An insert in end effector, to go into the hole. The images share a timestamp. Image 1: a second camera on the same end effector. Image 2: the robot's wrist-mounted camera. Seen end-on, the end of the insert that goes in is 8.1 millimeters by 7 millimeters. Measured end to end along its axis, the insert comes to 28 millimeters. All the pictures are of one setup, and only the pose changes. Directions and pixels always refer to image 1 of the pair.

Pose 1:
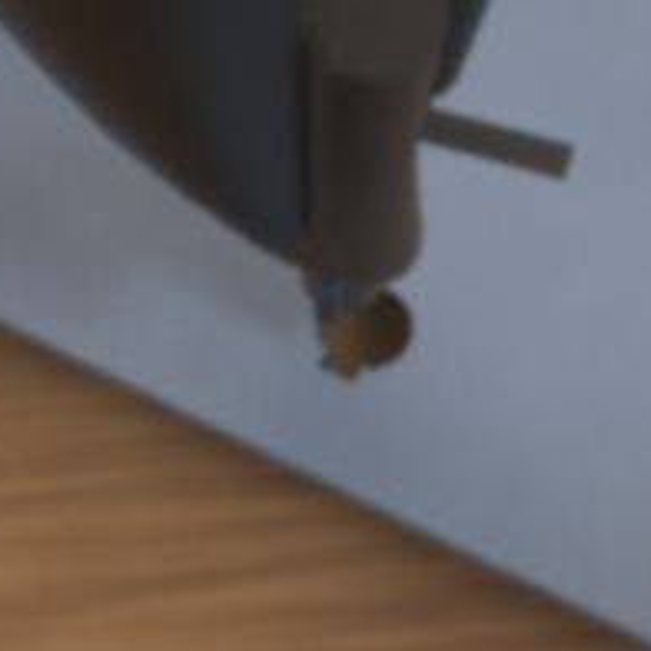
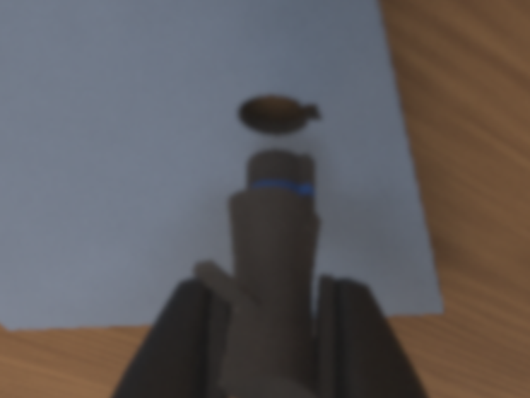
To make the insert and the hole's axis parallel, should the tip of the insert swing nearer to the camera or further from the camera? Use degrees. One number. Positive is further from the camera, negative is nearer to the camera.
-2

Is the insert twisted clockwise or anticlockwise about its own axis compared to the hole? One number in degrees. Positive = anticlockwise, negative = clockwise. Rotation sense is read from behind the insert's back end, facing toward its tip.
11

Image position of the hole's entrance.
(364, 325)

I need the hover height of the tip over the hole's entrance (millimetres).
5.0 mm

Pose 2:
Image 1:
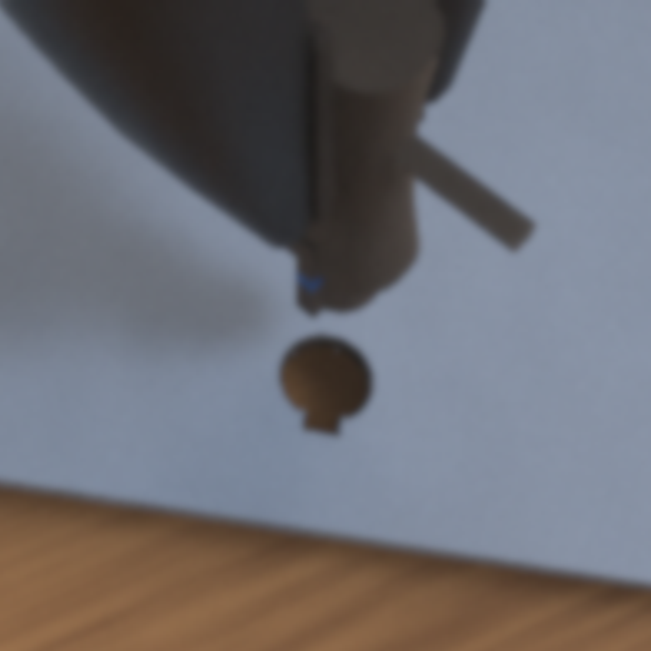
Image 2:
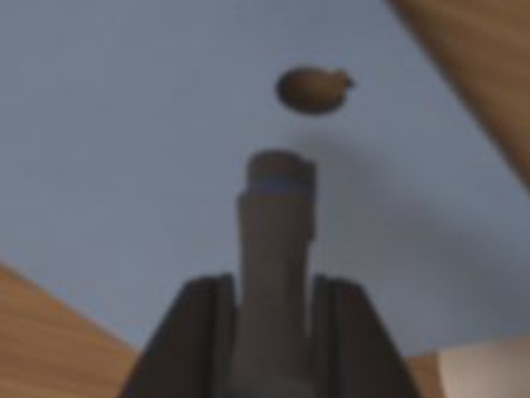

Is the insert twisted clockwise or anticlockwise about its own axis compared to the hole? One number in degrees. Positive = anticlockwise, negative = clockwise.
-36

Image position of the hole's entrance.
(326, 378)

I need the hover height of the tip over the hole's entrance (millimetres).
8.8 mm

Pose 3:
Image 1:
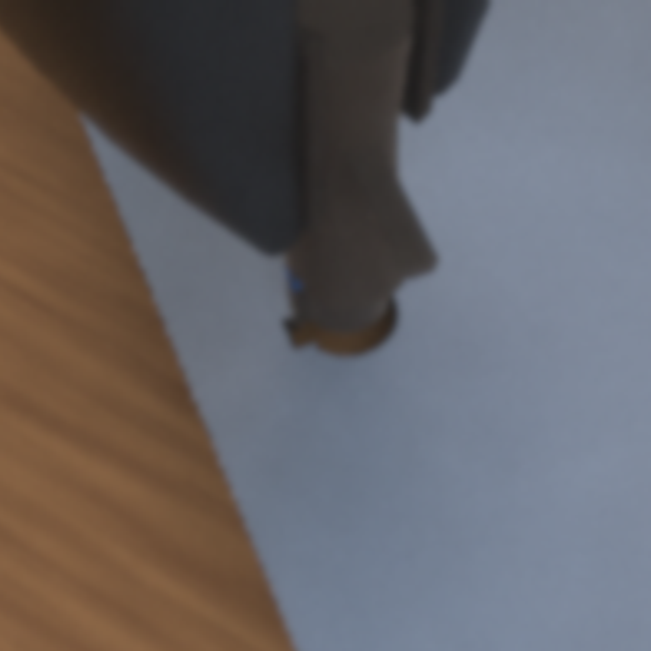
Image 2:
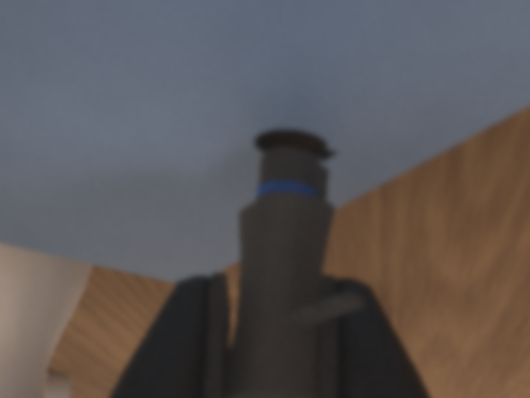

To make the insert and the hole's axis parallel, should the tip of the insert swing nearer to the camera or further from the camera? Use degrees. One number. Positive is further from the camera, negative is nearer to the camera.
0

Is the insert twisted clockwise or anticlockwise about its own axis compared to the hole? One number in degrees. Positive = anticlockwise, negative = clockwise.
0

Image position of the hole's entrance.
(347, 314)

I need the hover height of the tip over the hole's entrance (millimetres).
1.8 mm

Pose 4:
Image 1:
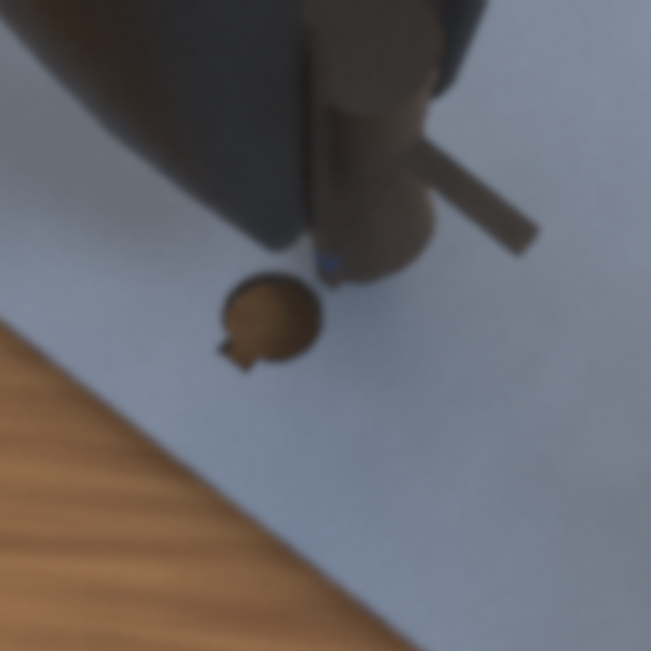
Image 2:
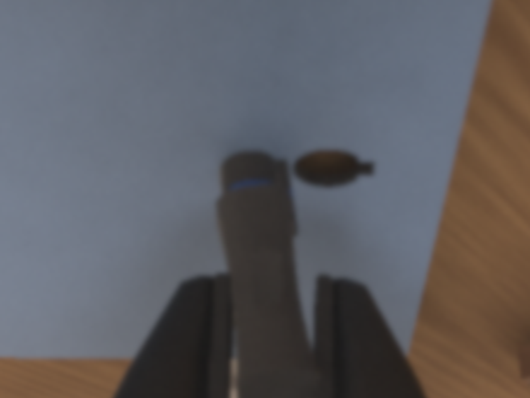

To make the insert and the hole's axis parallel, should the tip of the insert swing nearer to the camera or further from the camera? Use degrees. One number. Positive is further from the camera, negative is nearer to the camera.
-7

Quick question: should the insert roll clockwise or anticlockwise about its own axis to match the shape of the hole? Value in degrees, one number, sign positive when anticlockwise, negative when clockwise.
2

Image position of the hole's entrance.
(272, 316)

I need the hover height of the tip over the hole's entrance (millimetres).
0.8 mm

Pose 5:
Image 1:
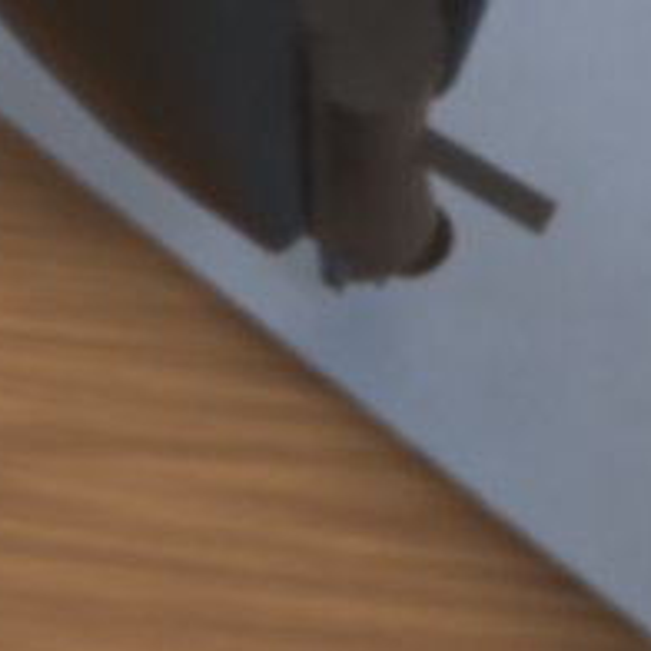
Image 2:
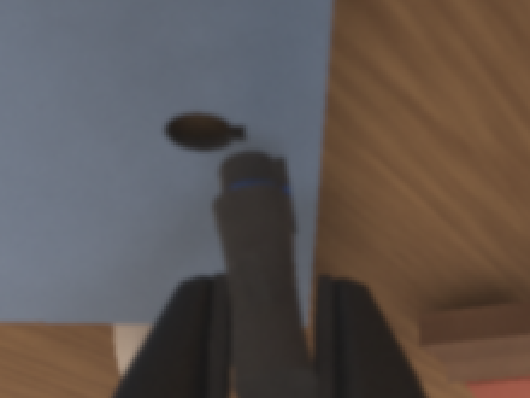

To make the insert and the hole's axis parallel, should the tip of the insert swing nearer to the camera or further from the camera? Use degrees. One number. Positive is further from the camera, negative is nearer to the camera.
-8

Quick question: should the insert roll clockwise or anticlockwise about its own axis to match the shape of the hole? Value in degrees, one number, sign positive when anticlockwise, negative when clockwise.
-8

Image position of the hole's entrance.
(405, 235)

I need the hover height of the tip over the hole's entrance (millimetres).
4.4 mm
